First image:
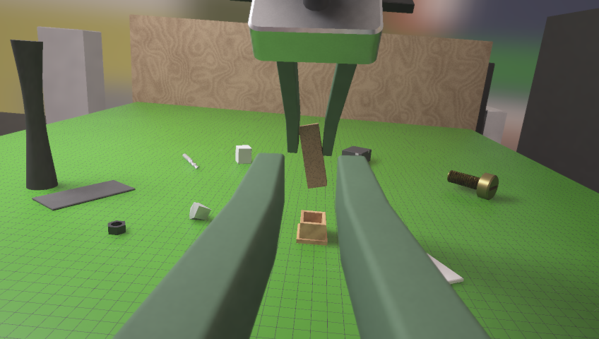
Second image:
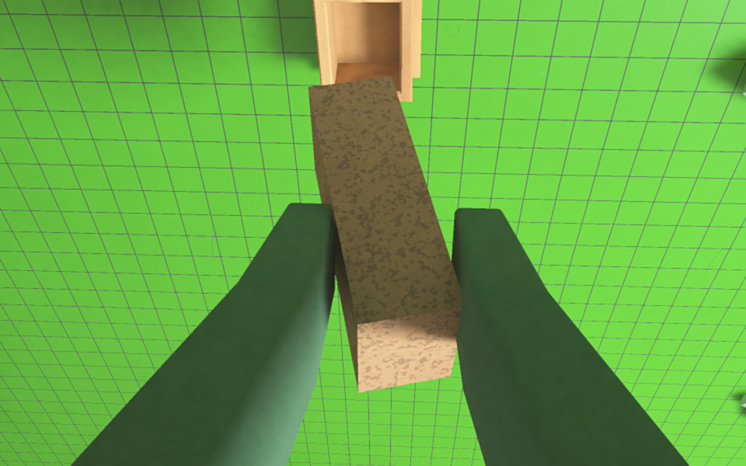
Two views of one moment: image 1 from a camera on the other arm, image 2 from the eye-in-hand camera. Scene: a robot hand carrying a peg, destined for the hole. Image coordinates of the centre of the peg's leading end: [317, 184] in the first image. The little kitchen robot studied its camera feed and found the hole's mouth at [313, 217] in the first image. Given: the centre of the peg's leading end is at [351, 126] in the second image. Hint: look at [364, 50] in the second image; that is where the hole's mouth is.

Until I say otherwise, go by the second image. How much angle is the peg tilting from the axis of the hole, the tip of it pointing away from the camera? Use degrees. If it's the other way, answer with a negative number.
-6
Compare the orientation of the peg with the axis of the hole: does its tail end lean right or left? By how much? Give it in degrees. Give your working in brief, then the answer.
Tip at [351, 126]
30 mm back along its center line: [382, 248]
If it were straight, that would be at [339, 235]
The difference has a component of 44.4 px right
At about 6.02 px/mm, that's 44.4 / 6.02 = 7.4 mm
Its tail end leans asin(7.4 / 30) = 14° that way, so its tip points left
So: 14° right
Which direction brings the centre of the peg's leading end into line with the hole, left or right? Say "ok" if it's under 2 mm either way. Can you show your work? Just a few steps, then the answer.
Tip at [351, 126], hole at [364, 50]
Gap along the axis ≈ 28.8 mm
Pushed straight in, it lands at [359, 49]
Its miss has a component of 5.3 px left
Scale that way ≈ 4.47 px/mm
Offset = 5.3 / 4.47 = 1.2 mm
So: ok
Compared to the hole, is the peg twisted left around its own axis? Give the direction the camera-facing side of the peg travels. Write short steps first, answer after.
Across its tip, its midline runs from [311, 131] to [390, 121]
Matched to the hole, that would run from [311, 131] to [390, 120]
So it's rolled about 2° right
So: No
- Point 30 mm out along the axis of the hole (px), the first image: [316, 183]
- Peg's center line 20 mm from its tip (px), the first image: [314, 161]
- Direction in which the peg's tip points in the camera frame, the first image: [0.15, 0.98, 0.13]
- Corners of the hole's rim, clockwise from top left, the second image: [326, 3], [399, 3], [399, 92], [333, 92]
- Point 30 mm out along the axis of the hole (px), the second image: [356, 130]
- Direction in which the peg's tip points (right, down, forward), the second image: [-0.19, -0.78, 0.60]
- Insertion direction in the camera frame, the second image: [0.04, -0.71, 0.71]
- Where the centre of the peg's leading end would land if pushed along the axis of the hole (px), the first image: [314, 217]
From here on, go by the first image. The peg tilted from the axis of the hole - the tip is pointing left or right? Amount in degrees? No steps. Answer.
14° right
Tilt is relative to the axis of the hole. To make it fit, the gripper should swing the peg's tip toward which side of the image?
Left
